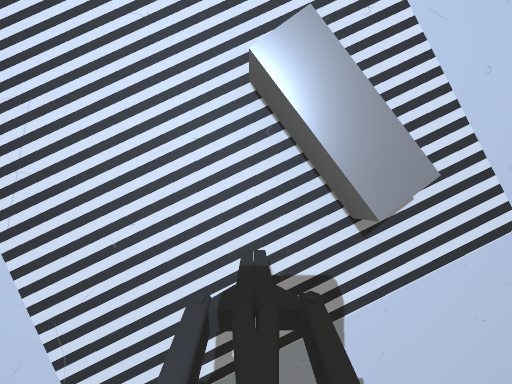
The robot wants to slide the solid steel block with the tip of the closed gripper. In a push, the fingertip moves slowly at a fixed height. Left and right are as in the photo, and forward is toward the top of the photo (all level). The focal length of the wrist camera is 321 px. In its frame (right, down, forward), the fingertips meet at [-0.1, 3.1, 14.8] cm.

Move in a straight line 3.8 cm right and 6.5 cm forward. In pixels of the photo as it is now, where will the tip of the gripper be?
[334, 120]

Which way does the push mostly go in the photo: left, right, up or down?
up

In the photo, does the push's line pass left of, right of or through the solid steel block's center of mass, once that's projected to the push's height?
Through it

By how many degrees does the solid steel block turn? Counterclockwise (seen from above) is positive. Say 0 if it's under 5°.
0

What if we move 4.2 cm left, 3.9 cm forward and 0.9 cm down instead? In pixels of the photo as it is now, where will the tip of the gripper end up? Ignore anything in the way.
[167, 176]

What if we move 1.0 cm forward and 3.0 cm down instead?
[252, 230]

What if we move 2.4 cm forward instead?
[253, 206]

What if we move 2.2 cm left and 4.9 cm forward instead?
[206, 153]

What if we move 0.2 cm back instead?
[253, 263]

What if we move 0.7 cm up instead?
[253, 261]
